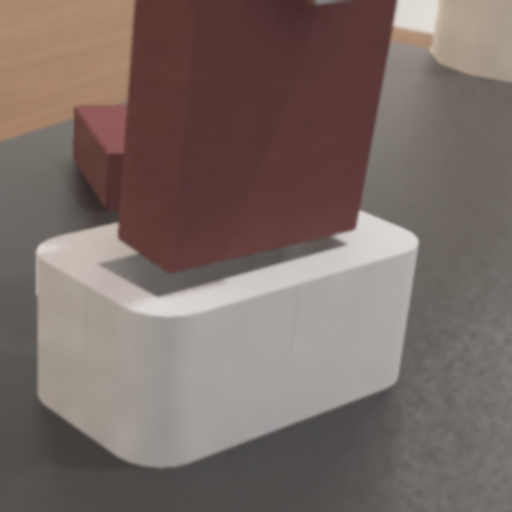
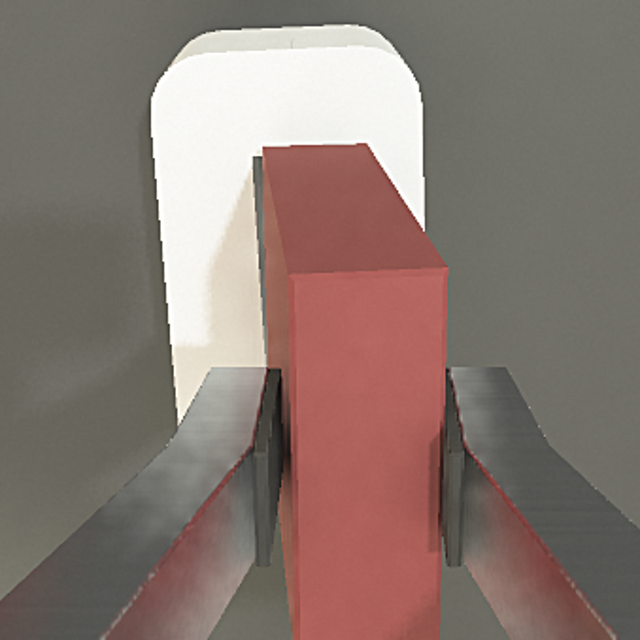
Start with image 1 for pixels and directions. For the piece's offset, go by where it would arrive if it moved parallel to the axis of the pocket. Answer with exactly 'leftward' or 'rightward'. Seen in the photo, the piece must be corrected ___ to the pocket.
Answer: leftward
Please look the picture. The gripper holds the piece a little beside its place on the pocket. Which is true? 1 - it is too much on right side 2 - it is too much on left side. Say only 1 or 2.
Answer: 1
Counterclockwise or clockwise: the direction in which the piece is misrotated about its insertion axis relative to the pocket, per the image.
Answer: clockwise
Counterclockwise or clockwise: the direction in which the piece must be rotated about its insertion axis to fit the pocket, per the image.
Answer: counterclockwise
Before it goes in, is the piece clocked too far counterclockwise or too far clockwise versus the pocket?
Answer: clockwise
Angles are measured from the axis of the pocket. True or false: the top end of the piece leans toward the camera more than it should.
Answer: True
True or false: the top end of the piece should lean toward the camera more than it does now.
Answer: False
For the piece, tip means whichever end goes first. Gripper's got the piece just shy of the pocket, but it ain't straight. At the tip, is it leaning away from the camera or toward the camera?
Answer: Away
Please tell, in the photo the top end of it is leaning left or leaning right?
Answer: right
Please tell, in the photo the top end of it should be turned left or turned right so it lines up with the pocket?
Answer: left
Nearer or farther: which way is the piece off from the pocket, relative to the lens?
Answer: Farther
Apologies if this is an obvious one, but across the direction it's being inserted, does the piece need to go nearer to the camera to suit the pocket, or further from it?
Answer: nearer
